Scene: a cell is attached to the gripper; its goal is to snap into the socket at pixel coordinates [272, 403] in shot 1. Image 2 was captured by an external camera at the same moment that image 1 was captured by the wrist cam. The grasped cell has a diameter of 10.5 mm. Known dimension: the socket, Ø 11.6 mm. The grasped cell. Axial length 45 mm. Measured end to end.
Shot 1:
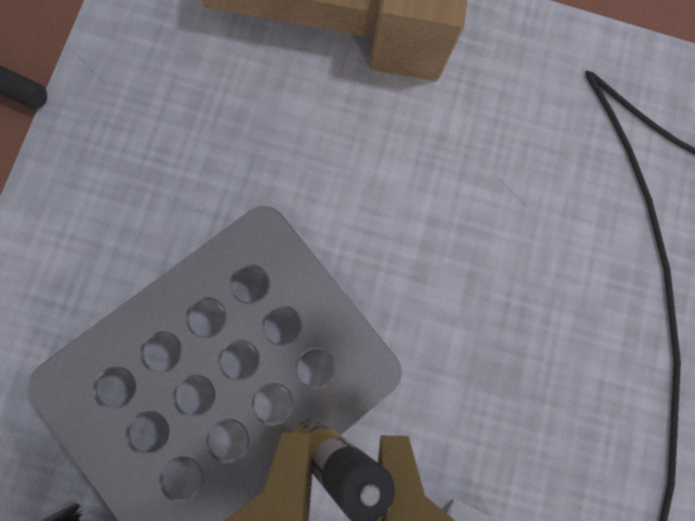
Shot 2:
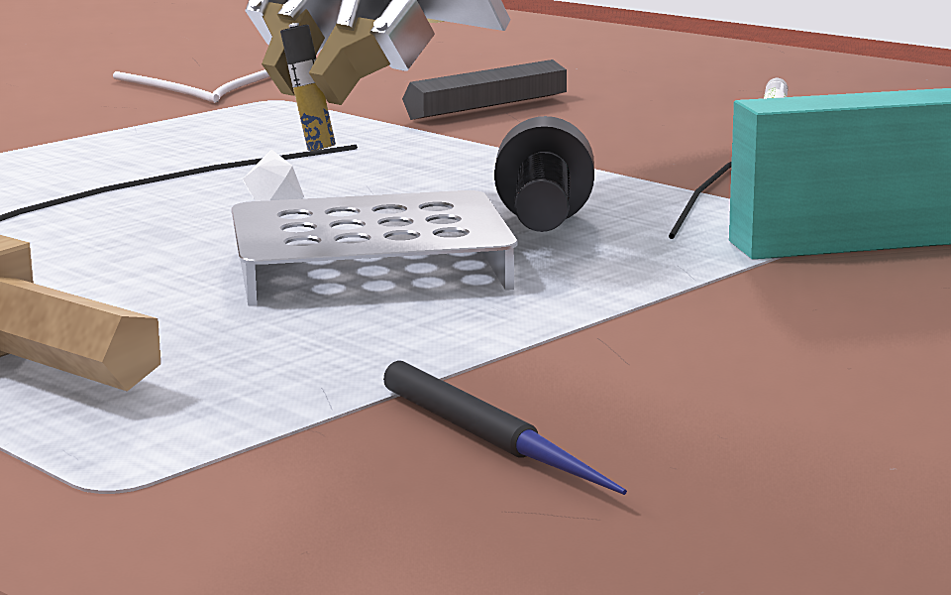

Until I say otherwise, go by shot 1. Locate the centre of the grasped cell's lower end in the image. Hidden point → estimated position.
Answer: (310, 438)
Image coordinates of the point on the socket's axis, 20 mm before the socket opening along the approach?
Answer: (265, 413)
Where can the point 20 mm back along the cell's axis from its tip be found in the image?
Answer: (331, 458)
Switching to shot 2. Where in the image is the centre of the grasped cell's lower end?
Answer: (321, 147)
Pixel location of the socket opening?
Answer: (342, 211)
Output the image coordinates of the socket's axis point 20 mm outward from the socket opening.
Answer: (340, 157)
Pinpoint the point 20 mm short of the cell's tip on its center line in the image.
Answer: (309, 93)
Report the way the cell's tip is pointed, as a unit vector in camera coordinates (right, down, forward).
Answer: [0.21, 0.96, 0.17]
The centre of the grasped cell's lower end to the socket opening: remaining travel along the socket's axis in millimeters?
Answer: 20.6 mm
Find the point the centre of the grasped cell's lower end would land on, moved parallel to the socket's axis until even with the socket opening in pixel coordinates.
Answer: (323, 203)
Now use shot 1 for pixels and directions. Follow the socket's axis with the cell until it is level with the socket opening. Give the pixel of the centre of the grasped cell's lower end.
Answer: (311, 424)
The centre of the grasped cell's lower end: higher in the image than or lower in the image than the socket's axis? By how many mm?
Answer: 6.3 mm lower
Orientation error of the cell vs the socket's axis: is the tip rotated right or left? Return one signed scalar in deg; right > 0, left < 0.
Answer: -14
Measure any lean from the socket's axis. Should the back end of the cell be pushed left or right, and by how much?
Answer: Left, 14°
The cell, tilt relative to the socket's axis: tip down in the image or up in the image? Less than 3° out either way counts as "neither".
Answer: neither
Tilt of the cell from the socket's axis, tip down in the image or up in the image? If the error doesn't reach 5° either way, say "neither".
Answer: neither
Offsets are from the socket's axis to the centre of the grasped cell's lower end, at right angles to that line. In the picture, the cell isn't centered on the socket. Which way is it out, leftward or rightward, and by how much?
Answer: Rightward, 12.1 mm
